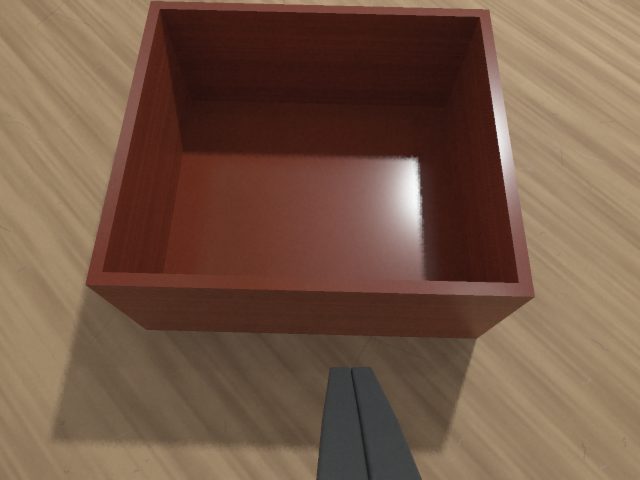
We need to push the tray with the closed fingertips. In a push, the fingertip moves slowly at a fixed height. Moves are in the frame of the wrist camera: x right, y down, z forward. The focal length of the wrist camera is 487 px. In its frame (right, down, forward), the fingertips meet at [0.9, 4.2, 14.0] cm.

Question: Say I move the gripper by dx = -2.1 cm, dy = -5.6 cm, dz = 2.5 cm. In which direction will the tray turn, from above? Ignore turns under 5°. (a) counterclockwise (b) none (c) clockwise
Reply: c

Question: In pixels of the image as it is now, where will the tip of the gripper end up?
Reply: [283, 197]

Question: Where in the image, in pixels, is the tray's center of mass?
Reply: [315, 181]

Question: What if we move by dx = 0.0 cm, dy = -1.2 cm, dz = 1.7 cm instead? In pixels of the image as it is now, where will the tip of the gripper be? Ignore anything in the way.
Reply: [346, 332]

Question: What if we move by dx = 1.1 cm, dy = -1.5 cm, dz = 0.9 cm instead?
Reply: [383, 326]

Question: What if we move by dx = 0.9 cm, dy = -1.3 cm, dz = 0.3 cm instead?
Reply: [378, 340]

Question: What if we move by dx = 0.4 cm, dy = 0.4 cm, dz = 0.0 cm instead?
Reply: [363, 400]

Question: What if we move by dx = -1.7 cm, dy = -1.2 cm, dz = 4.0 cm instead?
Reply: [297, 319]
